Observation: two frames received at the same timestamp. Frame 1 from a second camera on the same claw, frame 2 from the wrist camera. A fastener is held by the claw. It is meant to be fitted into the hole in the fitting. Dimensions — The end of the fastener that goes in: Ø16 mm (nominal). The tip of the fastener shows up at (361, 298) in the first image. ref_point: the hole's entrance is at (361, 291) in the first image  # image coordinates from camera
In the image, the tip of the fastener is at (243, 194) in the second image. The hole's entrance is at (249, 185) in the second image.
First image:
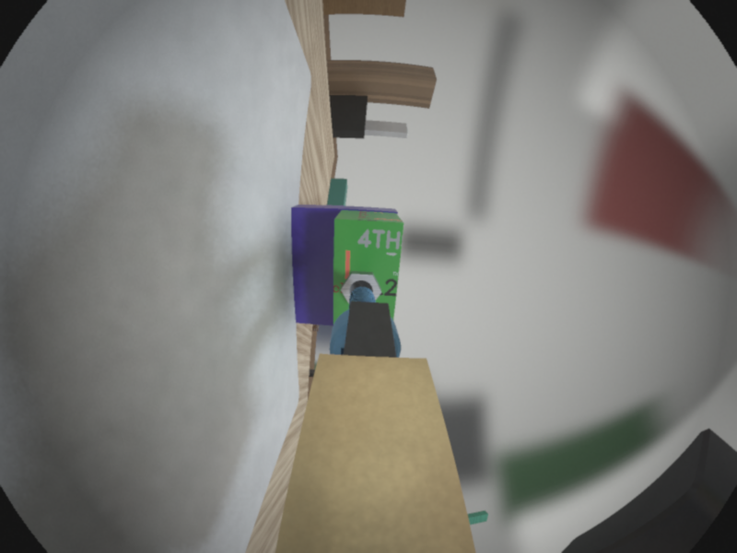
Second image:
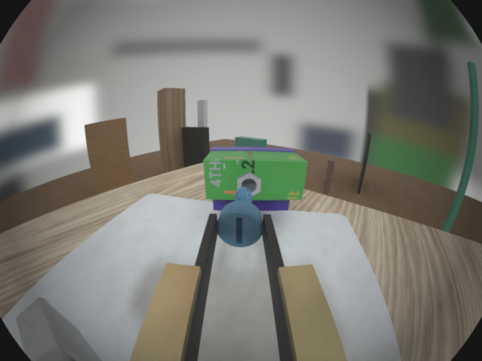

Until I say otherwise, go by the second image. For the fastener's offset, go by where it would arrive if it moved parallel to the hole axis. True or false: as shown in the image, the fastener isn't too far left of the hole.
False

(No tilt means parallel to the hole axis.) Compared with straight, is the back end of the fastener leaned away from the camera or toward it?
Toward the camera

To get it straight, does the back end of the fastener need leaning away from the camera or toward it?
Away from the camera

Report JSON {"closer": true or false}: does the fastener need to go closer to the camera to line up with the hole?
{"closer": false}

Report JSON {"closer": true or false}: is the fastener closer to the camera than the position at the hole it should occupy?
{"closer": true}

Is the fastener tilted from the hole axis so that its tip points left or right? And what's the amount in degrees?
right, 3.4 deg

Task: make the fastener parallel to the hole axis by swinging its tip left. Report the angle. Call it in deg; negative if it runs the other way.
3.4
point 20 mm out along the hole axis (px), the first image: (360, 303)
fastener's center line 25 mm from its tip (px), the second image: (242, 206)
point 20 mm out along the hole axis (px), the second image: (249, 193)
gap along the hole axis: 2.39 cm
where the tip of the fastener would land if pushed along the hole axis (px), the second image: (243, 185)
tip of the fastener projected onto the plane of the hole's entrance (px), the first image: (362, 283)
